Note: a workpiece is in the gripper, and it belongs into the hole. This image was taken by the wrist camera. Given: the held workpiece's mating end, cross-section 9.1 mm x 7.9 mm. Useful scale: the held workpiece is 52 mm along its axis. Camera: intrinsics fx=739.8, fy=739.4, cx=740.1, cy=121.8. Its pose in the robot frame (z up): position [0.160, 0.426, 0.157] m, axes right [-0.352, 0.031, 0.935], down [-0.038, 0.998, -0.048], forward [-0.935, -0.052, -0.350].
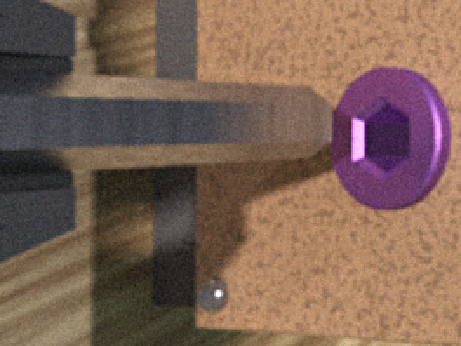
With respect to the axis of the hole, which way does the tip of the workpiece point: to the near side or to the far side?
far side
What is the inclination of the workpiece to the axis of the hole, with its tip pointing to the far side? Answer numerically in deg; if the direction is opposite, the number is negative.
2
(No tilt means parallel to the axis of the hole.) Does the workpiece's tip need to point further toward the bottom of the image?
Yes
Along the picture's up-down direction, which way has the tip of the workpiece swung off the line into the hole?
Upward
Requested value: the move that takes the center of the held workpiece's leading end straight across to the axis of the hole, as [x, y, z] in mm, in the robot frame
[0.0, 2.0, 2.3]
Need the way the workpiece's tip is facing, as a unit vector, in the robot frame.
[-1.00, -0.04, -0.04]
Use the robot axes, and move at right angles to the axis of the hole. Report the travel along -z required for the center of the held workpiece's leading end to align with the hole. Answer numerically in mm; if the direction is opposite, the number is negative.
-2.3
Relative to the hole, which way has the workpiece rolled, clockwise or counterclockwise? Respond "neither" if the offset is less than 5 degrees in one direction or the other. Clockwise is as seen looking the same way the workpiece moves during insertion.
neither
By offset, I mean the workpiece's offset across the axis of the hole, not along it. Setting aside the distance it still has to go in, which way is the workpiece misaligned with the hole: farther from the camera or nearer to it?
Farther
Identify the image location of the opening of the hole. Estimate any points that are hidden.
(381, 138)
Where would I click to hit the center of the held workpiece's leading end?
(312, 122)
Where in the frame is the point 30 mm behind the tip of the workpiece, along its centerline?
(24, 122)
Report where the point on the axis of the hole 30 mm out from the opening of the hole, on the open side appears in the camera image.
(140, 132)
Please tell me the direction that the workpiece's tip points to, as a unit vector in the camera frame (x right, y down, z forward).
[0.31, 0.00, 0.95]
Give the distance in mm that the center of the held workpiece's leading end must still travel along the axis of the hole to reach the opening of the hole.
8.8 mm
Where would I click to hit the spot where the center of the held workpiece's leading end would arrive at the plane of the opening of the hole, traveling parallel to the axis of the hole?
(368, 124)
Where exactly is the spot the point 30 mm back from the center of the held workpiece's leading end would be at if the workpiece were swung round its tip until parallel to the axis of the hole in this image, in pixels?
(16, 109)
